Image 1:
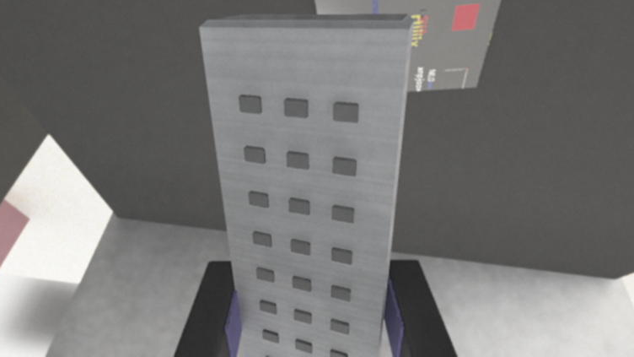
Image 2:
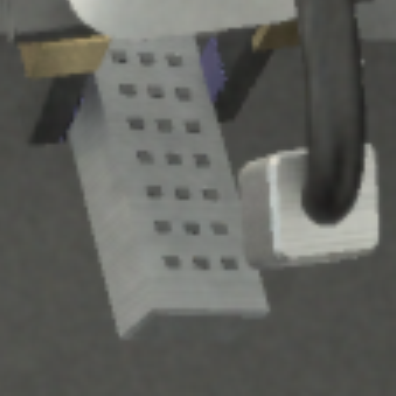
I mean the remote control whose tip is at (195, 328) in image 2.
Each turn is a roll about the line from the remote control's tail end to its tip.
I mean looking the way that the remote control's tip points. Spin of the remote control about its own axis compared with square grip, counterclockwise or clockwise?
Counterclockwise
